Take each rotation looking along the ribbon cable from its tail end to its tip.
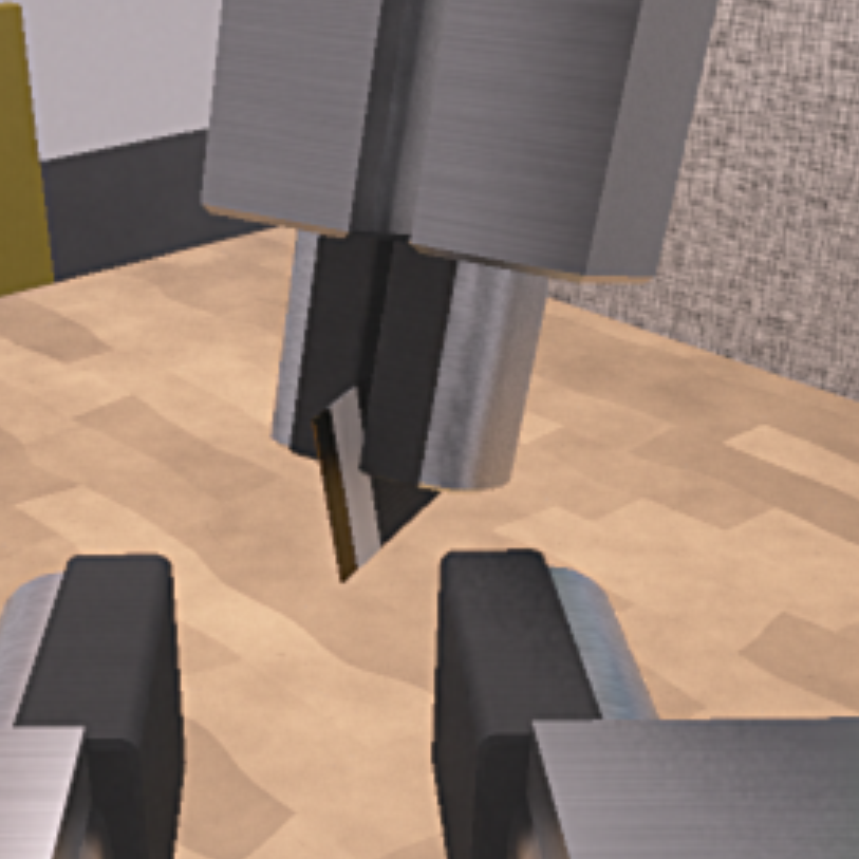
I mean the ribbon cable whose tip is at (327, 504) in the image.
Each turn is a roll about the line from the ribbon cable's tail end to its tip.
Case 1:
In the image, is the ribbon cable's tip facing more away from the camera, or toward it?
Toward
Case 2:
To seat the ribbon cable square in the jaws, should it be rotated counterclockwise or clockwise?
Counterclockwise
